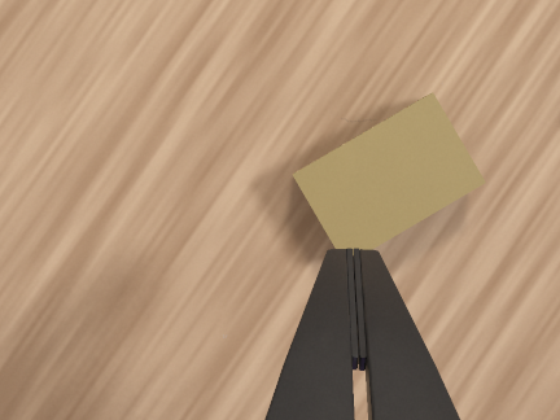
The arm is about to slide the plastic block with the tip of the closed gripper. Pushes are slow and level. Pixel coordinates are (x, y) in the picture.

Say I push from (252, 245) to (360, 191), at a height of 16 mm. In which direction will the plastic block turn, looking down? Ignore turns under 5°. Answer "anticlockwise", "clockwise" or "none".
none
